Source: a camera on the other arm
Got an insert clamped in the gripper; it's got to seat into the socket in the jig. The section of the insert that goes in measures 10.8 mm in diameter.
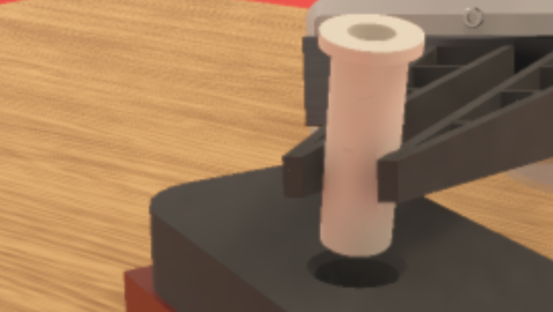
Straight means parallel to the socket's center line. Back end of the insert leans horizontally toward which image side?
Right

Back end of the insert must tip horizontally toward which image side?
Left

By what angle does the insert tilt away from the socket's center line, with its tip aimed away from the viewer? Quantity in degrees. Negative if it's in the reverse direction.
8
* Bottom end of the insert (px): [355, 237]
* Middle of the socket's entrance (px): [357, 266]
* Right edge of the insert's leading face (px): [391, 240]
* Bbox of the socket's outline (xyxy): [315, 250, 399, 284]
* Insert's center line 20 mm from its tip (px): [365, 117]
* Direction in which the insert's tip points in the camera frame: [-0.06, 0.87, 0.49]
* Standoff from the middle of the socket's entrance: 4.7 mm
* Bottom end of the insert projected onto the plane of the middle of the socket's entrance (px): [354, 266]
